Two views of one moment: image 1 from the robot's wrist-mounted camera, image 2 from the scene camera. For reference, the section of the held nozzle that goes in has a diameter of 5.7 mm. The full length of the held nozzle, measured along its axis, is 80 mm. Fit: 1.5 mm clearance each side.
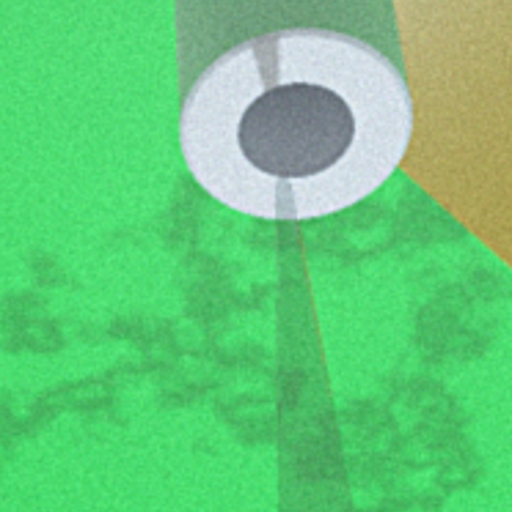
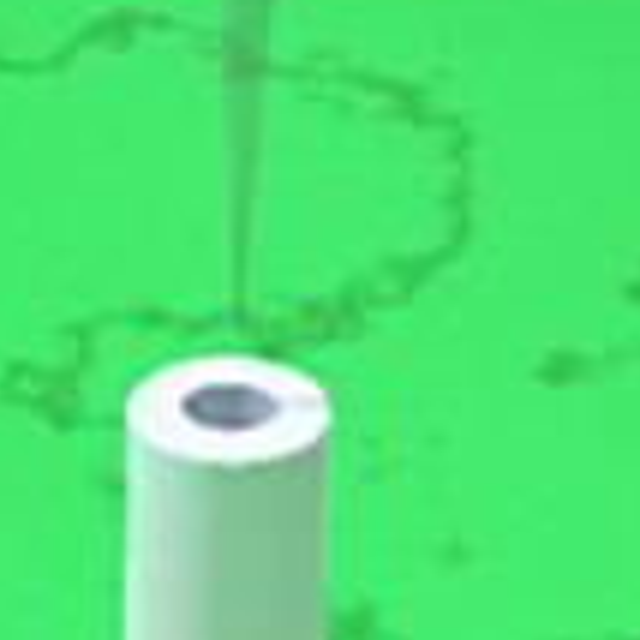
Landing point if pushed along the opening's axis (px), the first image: [278, 131]
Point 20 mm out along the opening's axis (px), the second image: [235, 195]
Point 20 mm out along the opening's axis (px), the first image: [315, 313]
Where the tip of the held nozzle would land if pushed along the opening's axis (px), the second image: [234, 399]
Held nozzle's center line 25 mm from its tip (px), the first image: [307, 430]

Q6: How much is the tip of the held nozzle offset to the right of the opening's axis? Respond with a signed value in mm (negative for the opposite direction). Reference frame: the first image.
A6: -1.3

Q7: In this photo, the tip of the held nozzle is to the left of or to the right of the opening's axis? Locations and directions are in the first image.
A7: Left
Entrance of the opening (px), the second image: [230, 406]
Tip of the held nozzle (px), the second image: [235, 335]
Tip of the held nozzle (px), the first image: [283, 184]

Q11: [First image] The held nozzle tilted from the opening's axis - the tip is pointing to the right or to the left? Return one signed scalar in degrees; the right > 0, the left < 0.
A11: 0
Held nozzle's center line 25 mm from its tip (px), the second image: [243, 65]
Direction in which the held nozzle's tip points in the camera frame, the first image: [0.00, -0.77, 0.64]
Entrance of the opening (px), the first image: [296, 131]
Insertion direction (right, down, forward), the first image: [0.00, -0.77, 0.64]
